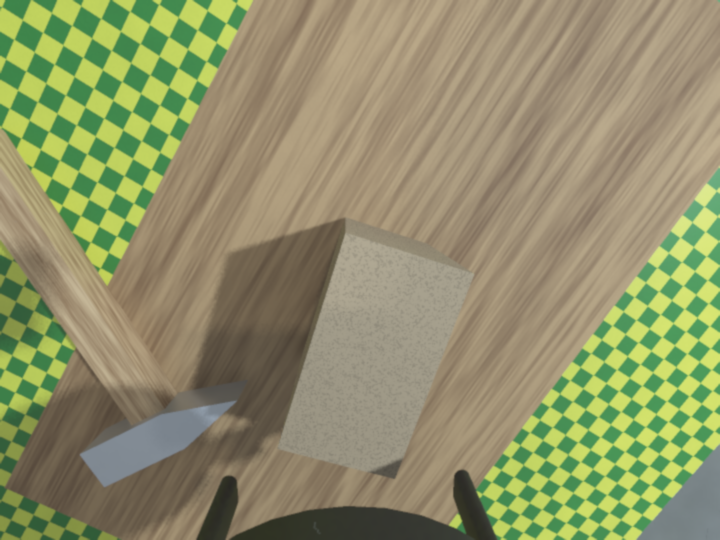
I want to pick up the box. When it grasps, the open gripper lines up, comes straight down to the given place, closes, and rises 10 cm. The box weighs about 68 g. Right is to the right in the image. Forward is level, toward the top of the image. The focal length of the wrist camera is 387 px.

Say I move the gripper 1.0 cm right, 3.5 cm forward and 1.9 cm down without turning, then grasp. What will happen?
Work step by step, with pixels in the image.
Open fingertips: (275, 362) and (470, 359)
Their height above the table: 7.1 cm
Way in: clear.
The fingers overlap it by 0.4 cm from their tips.
Width at the pads: 4.8 cm
Once gripped, the pads press on it about 15° from head-on.
Weight: about 68 g
Center of mass: (366, 326), 0.1 cm horizontally from the middle of where it's gripped
The pads can hold that.
Answer: It's held firmly, and lifts cleanly.
